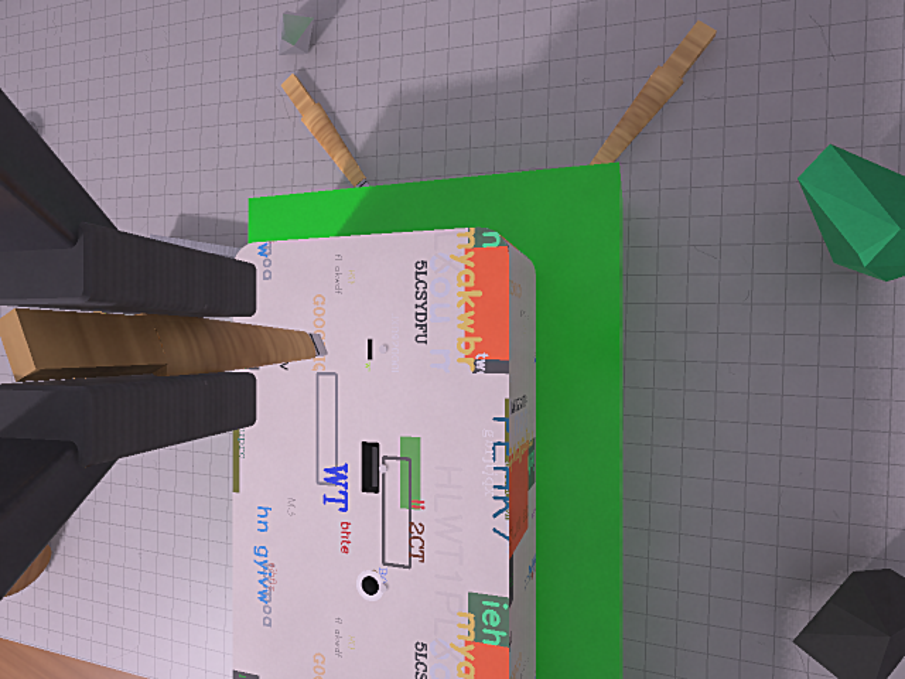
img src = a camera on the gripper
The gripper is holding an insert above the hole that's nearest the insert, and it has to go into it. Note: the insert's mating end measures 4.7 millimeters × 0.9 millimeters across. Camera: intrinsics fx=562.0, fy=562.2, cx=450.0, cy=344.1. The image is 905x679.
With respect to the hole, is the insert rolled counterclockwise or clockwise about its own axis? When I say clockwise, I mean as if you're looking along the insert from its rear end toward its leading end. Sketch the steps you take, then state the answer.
Across its leading end, its midline runs from (318, 334) to (326, 355)
Matched to the hole, that would run from (322, 333) to (322, 356)
So it's rolled about 26° counterclockwise
Final answer: counterclockwise
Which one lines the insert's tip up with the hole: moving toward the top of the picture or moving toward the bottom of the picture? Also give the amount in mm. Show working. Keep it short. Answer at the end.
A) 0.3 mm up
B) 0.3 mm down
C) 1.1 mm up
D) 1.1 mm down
Leading end at (322, 344), hole at (370, 349)
Gap along the axis ≈ 22.0 mm
Pushed straight in, it lands at (370, 344)
Its miss has a component of 4.6 px toward the top of the picture
Scale that way ≈ 4.12 px/mm
Offset = 4.6 / 4.12 = 1.1 mm
Final answer: D
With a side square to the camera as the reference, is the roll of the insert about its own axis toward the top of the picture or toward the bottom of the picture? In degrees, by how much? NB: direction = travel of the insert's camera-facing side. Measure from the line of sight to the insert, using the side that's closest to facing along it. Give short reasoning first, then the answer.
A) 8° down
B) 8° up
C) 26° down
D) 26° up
Across its leading end, its midline runs from (318, 334) to (326, 355)
Square to the camera, that would run from (322, 333) to (322, 356)
So it's rolled about 26° toward the top of the picture
Final answer: D
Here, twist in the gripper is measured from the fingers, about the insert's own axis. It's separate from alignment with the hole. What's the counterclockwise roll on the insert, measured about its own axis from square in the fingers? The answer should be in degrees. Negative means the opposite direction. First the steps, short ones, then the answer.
Across its leading end, its midline runs from (318, 334) to (326, 355)
Square in the fingers, that would run from (322, 333) to (322, 356)
So it's rolled about 26° counterclockwise
Final answer: 26
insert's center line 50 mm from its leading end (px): (103, 344)
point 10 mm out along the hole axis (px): (350, 349)
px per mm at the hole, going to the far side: 3.7
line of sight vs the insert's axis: 31°
